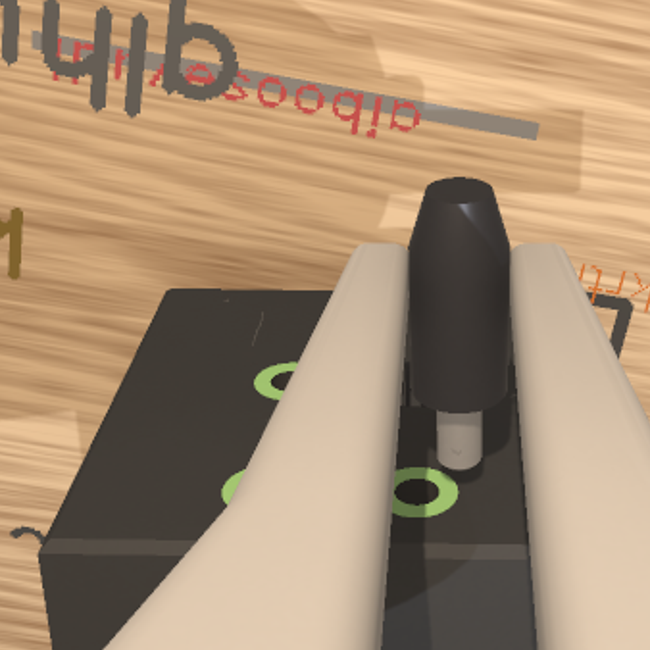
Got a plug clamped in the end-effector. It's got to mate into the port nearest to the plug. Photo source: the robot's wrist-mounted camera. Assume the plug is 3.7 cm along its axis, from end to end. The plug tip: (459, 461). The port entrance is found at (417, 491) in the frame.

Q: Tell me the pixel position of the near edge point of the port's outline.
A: (416, 505)
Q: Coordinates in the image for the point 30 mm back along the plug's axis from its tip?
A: (459, 245)
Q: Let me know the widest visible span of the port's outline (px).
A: 45 px
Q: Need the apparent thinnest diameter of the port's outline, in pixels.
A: 27 px
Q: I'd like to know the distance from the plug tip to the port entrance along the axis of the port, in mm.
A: 4.6 mm
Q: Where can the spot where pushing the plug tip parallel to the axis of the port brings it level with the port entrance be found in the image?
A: (458, 492)
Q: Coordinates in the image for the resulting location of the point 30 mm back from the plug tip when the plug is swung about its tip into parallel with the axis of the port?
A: (464, 242)
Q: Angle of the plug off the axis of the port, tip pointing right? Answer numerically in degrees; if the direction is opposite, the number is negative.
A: 1
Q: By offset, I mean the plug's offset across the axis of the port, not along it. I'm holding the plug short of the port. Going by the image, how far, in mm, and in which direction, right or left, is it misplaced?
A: 5.3 mm, right
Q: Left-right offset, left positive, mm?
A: -5.3 mm
